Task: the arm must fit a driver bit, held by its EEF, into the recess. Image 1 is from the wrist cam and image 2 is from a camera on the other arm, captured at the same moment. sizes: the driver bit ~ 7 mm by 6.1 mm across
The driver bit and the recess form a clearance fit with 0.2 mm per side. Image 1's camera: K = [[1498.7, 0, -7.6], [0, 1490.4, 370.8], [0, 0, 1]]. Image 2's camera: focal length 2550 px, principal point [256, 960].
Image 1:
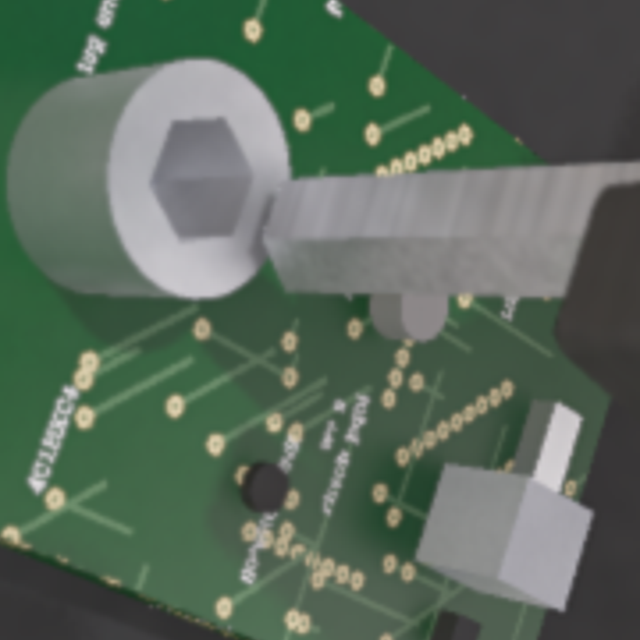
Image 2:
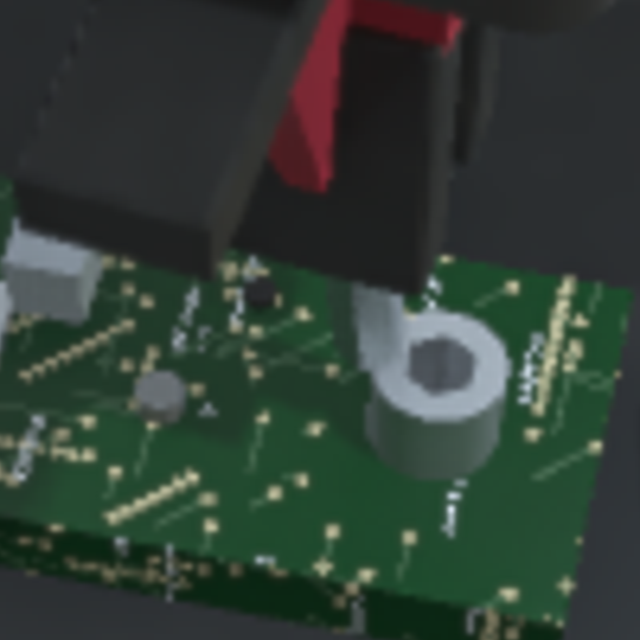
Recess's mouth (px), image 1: [202, 179]
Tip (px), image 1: [297, 234]
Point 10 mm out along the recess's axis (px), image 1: [340, 171]
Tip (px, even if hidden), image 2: [371, 343]
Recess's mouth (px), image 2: [440, 365]
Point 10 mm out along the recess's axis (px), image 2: [448, 294]
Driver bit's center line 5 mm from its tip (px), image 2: [366, 310]
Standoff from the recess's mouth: 1 mm
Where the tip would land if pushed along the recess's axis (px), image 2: [370, 350]
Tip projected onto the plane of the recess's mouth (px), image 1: [284, 234]
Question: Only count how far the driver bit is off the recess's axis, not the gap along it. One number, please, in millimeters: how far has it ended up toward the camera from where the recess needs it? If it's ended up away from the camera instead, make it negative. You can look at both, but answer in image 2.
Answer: -1 mm
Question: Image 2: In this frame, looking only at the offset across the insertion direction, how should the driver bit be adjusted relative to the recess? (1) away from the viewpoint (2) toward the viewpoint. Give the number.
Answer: 2
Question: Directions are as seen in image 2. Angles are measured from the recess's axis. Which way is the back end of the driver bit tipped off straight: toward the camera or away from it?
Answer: The back end is tipped toward the camera.
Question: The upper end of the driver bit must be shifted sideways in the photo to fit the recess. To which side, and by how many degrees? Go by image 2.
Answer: Right, 7°
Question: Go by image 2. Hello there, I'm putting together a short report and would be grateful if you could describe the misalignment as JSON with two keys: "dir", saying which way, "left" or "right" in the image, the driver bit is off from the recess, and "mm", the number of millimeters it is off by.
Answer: {"dir": "left", "mm": 7}
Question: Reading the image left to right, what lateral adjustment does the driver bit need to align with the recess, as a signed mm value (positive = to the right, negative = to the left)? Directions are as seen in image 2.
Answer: +7 mm
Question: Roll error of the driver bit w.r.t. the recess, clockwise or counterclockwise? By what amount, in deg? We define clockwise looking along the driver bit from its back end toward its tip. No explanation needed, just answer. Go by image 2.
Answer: Clockwise, 1°
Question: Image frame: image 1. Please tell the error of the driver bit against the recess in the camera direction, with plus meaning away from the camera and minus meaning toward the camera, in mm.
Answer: +6 mm
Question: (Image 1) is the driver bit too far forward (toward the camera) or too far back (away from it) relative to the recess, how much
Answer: too far back, 6 mm
